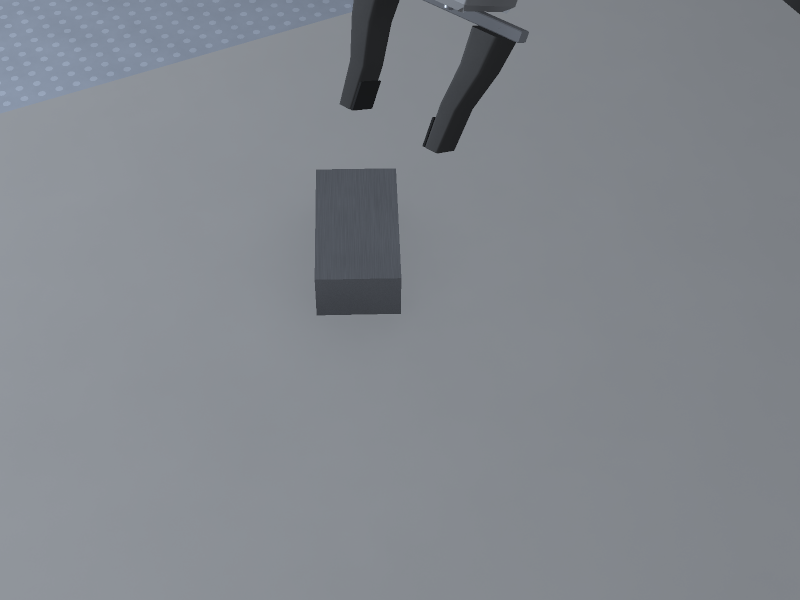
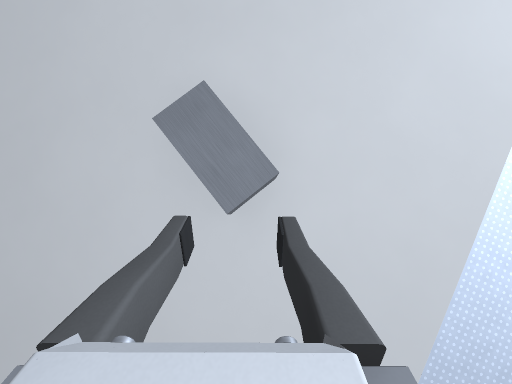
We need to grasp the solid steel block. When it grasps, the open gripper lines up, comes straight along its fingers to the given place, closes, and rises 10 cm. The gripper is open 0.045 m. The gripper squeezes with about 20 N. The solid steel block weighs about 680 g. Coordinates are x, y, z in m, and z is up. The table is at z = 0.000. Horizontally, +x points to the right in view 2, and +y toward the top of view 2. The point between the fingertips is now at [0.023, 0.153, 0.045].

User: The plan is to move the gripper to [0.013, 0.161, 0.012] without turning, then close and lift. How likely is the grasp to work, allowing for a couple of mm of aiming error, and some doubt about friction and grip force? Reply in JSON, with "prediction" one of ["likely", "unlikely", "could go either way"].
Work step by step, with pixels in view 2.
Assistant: Open fingertips: [191, 215] and [257, 215]
Their height above the table: 0.012 m
Way in: clear.
The fingers overlap it by 0.011 m from their tips.
They meet a corner or a slope.
That's too steep for friction to hold.
Answer: {"prediction": "unlikely"}
